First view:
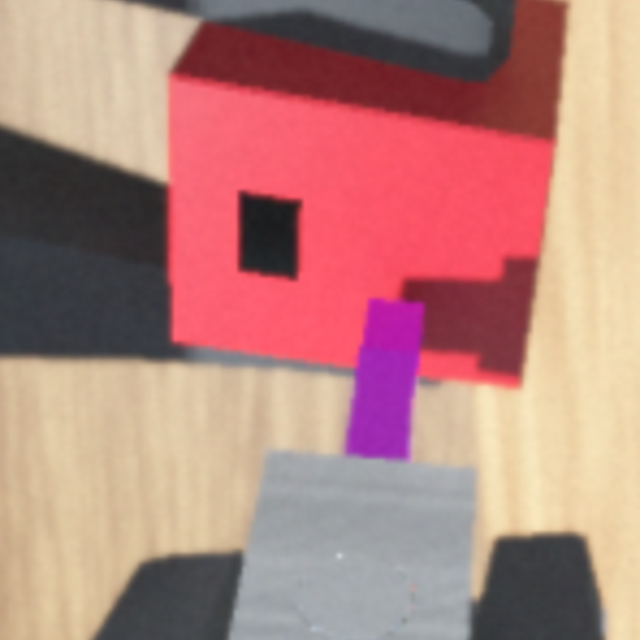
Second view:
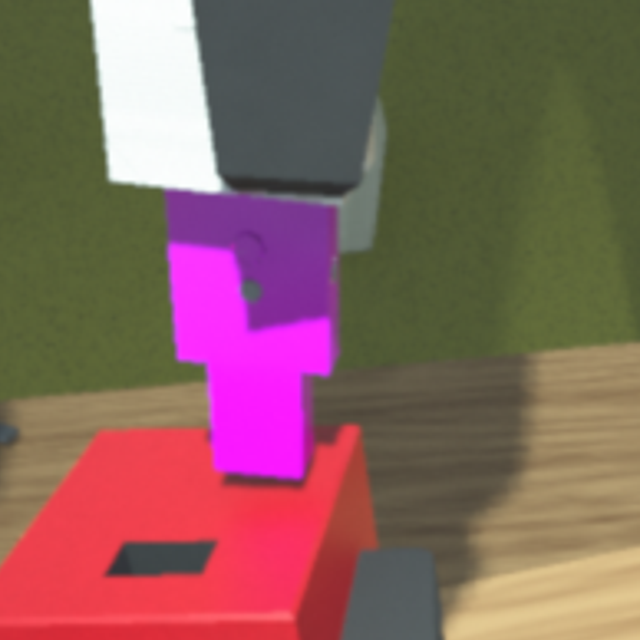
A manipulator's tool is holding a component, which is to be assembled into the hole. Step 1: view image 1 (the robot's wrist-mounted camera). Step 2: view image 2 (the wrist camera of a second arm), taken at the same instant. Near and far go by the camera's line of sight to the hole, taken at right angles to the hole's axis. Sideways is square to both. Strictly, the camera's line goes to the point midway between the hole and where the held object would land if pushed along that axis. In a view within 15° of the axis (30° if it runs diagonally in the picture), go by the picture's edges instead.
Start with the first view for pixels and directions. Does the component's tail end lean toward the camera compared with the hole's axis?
no
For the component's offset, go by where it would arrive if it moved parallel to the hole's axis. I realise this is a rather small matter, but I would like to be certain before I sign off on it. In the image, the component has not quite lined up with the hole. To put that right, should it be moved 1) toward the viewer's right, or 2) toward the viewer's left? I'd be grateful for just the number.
2
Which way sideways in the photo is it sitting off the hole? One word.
right
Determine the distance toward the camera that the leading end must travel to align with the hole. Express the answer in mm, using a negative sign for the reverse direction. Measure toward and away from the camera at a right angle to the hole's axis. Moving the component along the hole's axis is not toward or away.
3
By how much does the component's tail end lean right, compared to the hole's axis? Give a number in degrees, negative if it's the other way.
5
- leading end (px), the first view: (394, 332)
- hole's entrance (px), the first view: (269, 236)
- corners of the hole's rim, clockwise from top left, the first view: (237, 189), (301, 200), (299, 281), (237, 272)
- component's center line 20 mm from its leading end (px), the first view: (373, 501)
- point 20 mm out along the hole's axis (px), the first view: (215, 368)
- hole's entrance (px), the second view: (162, 558)
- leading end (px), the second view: (265, 462)
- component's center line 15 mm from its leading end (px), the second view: (257, 282)
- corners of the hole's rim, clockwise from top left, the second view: (123, 541), (219, 539), (202, 575), (101, 577)
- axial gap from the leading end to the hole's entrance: 2 mm
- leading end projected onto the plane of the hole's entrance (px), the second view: (269, 486)
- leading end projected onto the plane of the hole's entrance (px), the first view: (397, 318)
